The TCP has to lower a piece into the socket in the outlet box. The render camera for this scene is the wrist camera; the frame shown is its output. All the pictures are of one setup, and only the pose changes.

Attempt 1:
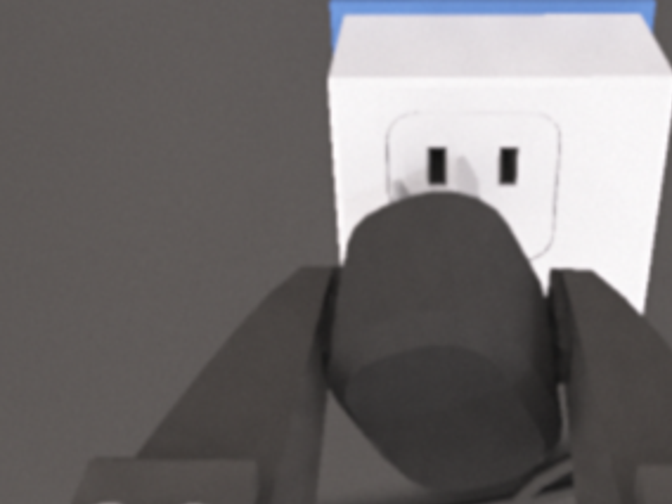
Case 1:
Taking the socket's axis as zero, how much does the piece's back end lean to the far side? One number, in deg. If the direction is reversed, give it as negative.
4
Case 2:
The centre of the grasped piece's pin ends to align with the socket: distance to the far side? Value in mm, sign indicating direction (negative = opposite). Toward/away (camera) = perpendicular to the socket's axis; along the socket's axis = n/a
-1.2
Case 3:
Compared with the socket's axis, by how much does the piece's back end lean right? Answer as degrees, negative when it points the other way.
-1
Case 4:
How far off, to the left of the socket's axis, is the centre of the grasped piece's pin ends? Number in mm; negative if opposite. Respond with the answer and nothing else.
4.6
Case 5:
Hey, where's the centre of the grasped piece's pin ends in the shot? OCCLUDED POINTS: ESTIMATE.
(447, 199)

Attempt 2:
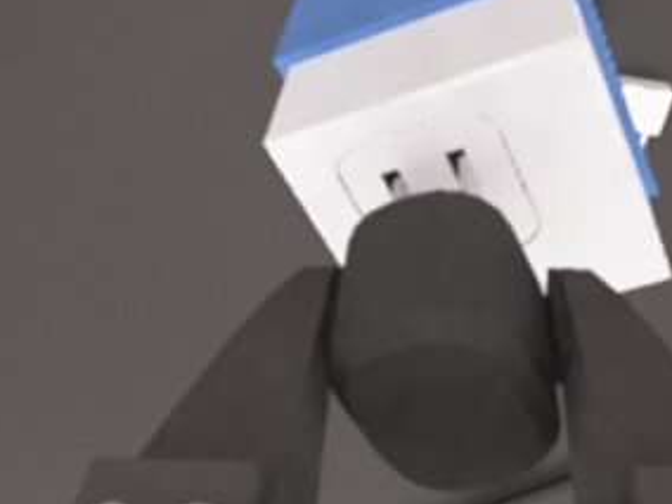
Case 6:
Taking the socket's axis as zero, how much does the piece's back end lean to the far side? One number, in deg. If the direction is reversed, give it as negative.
0
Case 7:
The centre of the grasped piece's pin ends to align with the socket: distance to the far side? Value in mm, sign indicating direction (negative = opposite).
0.9
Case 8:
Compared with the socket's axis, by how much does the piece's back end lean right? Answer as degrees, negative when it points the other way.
0
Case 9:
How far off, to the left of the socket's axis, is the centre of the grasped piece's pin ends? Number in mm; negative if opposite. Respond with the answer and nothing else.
-1.4
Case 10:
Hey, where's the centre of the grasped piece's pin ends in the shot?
(448, 199)

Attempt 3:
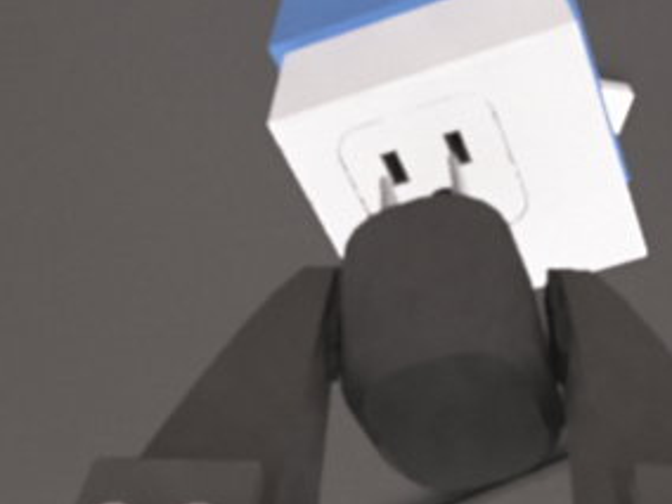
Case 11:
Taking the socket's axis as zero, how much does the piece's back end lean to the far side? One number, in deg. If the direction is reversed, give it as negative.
4
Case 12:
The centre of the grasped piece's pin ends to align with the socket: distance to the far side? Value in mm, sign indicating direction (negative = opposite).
3.2
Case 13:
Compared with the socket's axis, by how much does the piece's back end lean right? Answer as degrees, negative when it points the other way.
2
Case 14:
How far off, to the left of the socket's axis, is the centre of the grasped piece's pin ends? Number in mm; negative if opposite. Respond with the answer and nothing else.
1.0
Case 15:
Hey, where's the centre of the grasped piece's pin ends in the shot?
(431, 196)

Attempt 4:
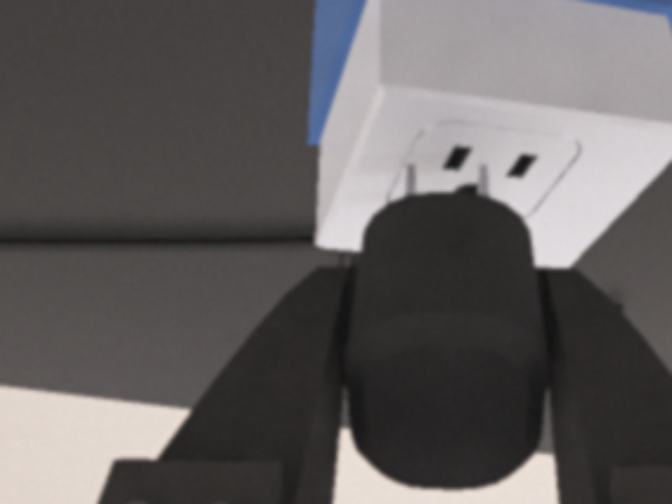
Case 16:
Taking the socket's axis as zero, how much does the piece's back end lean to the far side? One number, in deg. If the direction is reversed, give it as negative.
-21
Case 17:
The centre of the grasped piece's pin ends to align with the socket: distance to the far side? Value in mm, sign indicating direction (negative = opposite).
2.5
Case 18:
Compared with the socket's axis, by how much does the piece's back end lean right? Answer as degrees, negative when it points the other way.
-2
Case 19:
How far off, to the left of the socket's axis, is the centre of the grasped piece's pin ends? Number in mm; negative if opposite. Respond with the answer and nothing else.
6.5
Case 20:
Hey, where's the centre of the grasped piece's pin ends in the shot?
(447, 199)

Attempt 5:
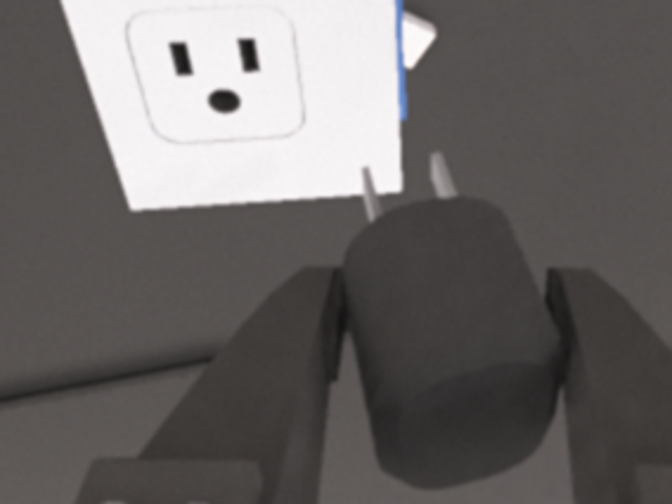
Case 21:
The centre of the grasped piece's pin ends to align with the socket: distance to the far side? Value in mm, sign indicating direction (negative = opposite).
-4.3
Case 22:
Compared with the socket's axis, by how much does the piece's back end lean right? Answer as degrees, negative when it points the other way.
9
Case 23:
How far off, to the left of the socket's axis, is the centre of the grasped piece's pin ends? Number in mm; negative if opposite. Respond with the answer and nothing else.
-34.7
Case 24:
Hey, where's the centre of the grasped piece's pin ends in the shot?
(401, 190)

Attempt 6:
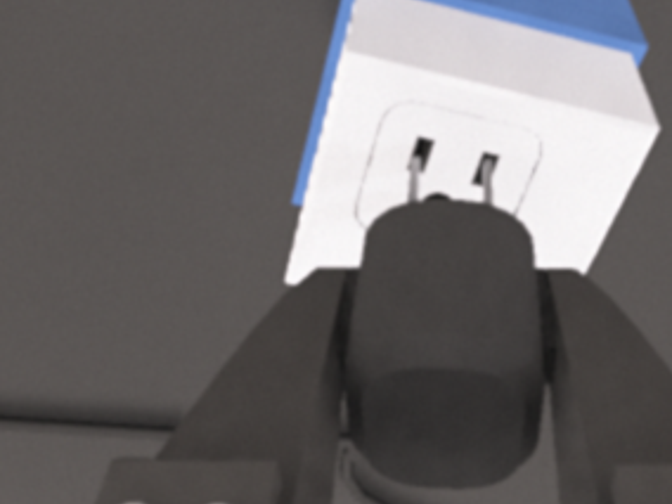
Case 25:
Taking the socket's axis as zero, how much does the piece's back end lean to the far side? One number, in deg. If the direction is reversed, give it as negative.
6
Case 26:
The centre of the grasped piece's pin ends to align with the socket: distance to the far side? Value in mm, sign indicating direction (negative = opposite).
4.4
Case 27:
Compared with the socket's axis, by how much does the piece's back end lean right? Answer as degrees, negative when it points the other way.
-1
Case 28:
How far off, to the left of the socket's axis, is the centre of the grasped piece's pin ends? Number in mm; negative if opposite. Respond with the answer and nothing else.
-1.0
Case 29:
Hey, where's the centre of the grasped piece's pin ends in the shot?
(451, 190)

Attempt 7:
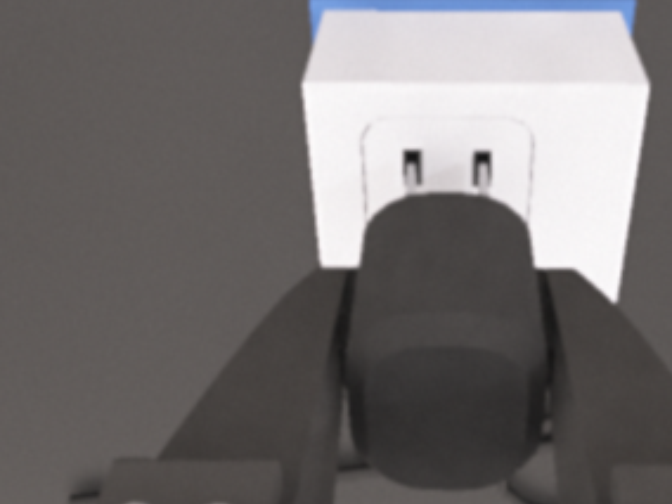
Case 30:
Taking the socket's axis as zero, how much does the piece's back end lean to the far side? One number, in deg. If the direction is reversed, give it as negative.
0
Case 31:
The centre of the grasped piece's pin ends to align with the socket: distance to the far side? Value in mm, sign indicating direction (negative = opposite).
0.0
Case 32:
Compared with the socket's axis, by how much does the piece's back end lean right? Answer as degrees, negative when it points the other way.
0
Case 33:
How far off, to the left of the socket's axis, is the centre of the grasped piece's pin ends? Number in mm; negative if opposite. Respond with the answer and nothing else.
0.0
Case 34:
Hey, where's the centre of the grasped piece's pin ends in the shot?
(447, 199)

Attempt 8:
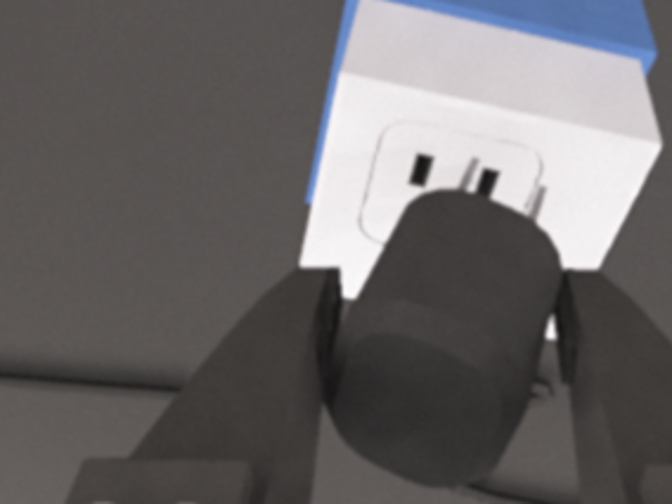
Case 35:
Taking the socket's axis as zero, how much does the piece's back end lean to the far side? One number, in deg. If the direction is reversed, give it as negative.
-4
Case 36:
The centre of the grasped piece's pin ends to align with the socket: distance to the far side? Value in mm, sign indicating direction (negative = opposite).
5.4
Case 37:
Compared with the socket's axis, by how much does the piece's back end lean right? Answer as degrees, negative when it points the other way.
-15
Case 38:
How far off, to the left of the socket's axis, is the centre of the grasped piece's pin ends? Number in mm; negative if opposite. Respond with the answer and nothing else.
-9.3
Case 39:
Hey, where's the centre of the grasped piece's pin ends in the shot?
(497, 203)
